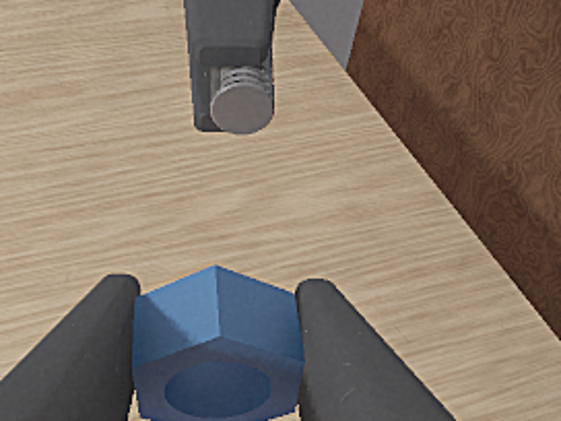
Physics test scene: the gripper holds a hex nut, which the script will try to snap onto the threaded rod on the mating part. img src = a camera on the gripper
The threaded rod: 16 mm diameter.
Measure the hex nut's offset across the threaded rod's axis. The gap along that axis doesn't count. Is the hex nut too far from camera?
No

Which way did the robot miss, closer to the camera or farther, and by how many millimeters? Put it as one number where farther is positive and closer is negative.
-6.7 mm

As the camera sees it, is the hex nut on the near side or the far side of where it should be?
the near side

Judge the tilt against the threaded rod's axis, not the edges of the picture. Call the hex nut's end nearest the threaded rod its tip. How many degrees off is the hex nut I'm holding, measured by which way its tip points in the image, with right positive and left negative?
-4.2°

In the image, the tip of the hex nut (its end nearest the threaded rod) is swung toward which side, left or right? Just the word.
left

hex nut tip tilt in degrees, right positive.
-4.2

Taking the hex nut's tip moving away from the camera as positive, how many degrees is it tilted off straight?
3.7°

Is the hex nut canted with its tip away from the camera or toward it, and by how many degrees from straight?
Tip away from the camera, 3.7°

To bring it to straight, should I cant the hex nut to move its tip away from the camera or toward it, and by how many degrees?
Tip toward the camera, 3.7°

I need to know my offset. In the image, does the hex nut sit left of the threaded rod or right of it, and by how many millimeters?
Left of it, 5.1 mm

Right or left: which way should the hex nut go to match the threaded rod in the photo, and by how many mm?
Right, 5.1 mm
